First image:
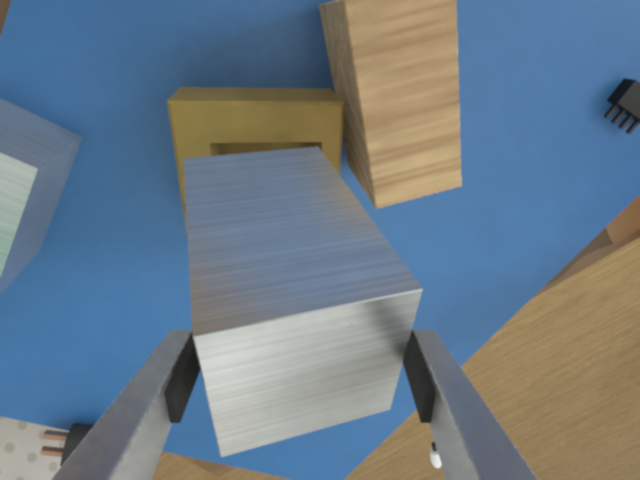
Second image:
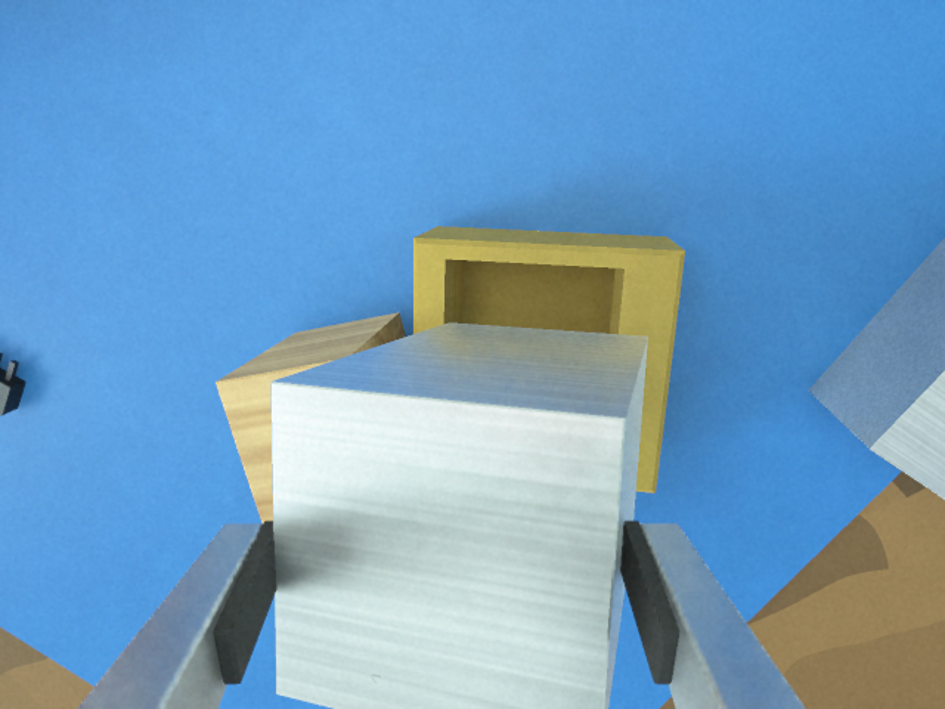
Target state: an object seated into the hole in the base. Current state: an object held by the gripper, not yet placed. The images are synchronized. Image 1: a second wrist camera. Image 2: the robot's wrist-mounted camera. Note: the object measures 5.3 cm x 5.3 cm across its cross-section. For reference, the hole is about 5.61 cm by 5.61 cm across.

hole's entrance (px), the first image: [268, 193]

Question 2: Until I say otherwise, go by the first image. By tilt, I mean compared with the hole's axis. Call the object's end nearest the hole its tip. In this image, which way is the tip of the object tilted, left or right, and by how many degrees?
Left, 9 degrees

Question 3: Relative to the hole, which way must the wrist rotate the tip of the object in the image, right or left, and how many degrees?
Right, 9 degrees

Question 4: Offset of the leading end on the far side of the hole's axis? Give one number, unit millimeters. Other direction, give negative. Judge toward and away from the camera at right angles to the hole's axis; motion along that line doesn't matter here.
-10.2

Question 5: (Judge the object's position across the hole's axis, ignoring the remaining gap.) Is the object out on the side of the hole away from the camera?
No
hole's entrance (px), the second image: [528, 349]
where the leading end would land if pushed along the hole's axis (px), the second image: [545, 380]

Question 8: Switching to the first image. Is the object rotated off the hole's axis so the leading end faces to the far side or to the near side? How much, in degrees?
near side, 7 degrees

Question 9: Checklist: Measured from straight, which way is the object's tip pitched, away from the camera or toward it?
The tip is pitched 7° toward the camera.
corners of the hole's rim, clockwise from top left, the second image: [445, 259], [624, 268], [608, 437], [441, 423]
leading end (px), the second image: [539, 425]
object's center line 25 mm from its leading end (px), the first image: [268, 242]
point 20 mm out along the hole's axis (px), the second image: [524, 368]
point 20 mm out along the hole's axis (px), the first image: [270, 210]
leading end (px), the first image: [257, 208]

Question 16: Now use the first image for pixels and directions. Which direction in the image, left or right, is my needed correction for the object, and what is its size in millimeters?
Right, 5.8 mm

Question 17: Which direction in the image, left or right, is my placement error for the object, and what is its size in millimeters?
Left, 5.8 mm
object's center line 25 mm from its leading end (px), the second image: [519, 452]
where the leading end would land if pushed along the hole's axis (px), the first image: [256, 176]

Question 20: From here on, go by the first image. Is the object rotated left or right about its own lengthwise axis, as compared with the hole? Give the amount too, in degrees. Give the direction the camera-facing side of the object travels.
left, 1 degree

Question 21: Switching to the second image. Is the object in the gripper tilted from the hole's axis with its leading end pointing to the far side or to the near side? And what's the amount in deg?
far side, 6 degrees

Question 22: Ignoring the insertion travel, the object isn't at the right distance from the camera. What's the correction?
Bring it closer to the camera.

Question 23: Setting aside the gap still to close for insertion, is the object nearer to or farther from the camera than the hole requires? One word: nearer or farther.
farther

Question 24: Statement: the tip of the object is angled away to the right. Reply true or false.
true

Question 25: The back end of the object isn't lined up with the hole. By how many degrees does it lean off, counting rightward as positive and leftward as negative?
-9°
